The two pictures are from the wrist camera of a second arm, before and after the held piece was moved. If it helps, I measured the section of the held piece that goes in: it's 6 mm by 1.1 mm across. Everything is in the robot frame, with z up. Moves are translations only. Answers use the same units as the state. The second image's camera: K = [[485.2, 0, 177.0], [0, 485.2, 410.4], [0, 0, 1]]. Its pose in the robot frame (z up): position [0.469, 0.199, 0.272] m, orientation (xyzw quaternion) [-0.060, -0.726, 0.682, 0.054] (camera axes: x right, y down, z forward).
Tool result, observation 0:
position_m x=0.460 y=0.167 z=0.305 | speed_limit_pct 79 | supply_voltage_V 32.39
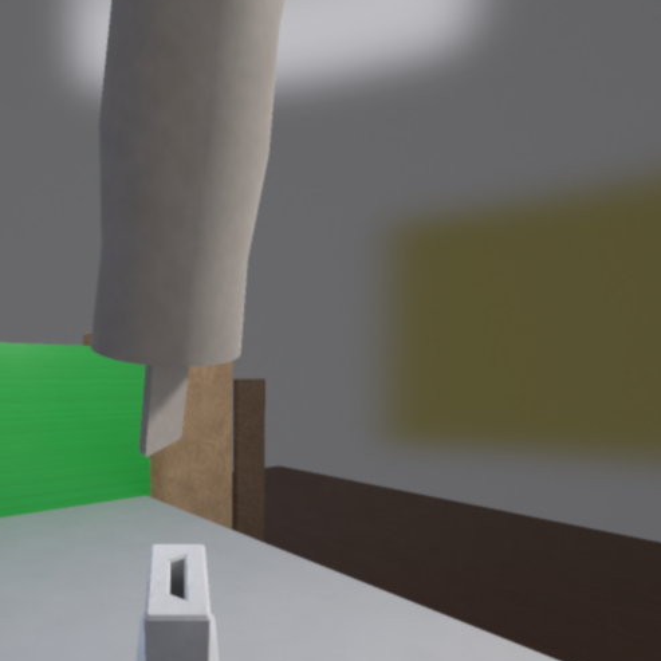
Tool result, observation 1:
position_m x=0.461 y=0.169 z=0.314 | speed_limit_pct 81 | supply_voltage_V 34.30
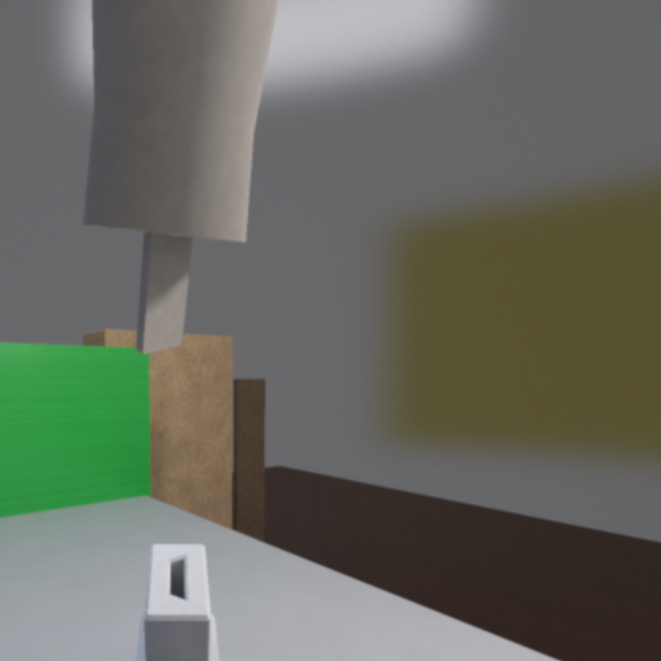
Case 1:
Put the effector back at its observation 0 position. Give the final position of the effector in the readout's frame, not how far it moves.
x=0.460 y=0.167 z=0.305
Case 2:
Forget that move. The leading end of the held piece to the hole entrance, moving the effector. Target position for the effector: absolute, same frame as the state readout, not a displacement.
x=0.458 y=0.160 z=0.291
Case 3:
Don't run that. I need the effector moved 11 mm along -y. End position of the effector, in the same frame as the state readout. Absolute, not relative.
x=0.461 y=0.158 z=0.314
